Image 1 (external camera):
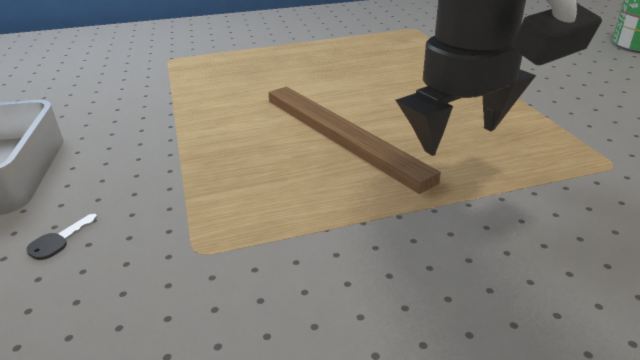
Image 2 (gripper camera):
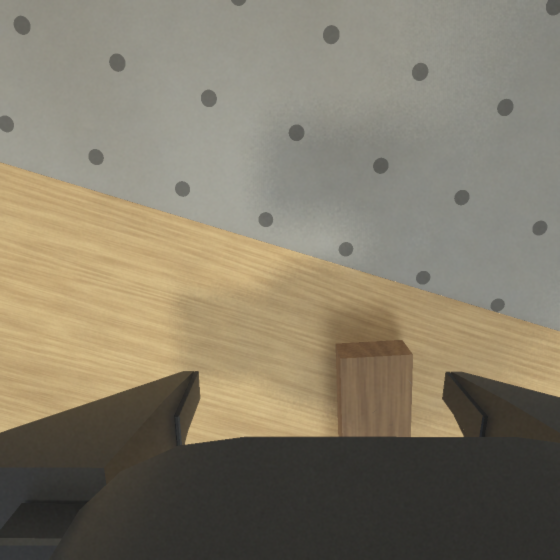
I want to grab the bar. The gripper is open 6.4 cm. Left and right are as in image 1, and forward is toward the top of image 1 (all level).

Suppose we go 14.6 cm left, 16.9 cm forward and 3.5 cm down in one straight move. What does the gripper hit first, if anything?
Nothing
